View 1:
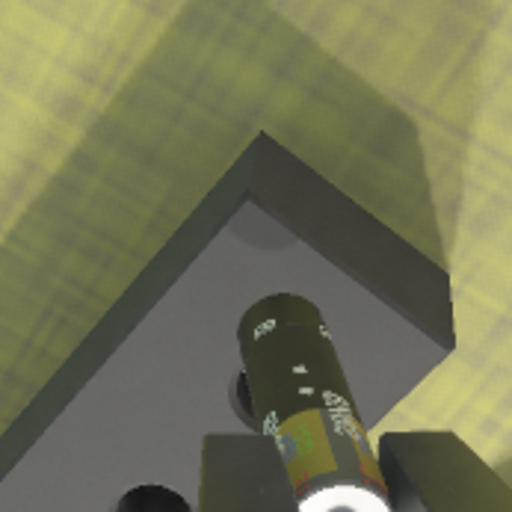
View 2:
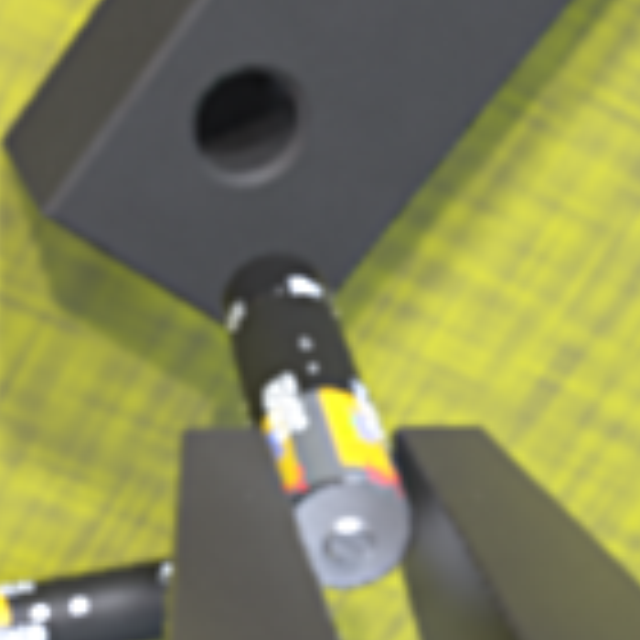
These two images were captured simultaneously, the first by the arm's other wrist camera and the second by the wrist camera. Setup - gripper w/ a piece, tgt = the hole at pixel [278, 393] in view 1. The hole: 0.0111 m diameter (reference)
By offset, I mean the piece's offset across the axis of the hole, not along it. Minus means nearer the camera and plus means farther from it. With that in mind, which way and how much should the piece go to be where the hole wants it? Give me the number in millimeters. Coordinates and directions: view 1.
+14 mm
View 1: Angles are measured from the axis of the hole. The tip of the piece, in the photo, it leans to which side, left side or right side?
left
